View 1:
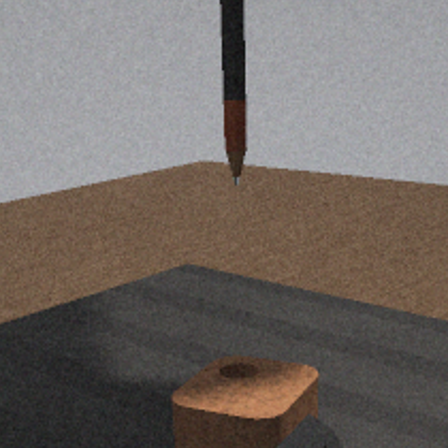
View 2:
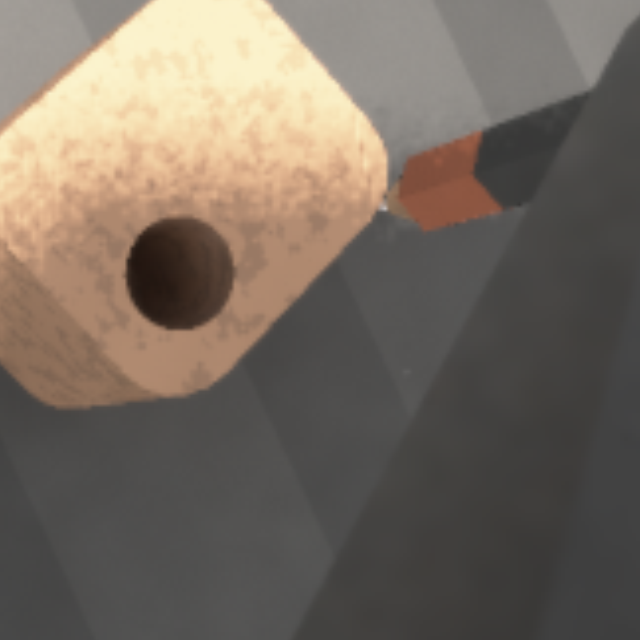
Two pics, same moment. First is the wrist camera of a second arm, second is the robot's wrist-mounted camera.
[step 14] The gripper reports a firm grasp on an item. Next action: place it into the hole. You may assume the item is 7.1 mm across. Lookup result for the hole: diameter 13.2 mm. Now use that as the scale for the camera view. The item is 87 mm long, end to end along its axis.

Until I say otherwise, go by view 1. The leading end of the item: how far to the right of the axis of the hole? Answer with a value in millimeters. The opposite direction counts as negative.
+1.2
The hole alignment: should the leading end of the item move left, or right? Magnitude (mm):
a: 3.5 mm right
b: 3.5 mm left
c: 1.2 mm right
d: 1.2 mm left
d
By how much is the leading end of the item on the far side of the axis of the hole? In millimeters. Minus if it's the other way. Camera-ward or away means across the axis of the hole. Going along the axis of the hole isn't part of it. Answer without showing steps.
+0.5
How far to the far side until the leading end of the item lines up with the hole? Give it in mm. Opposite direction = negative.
-0.5
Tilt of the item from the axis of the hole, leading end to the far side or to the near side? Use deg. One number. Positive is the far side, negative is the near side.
0
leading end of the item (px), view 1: [236, 185]
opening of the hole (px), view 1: [239, 370]
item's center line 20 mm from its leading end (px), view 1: [234, 113]
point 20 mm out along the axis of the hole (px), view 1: [237, 313]
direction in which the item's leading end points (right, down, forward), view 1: [0.04, 0.89, 0.46]
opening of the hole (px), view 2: [180, 272]
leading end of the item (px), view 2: [384, 206]
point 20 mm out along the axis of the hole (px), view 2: [240, 254]
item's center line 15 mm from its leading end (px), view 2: [461, 181]
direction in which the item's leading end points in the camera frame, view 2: [-0.47, 0.26, 0.84]
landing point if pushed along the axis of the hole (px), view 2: [170, 273]
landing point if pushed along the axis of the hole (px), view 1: [242, 370]
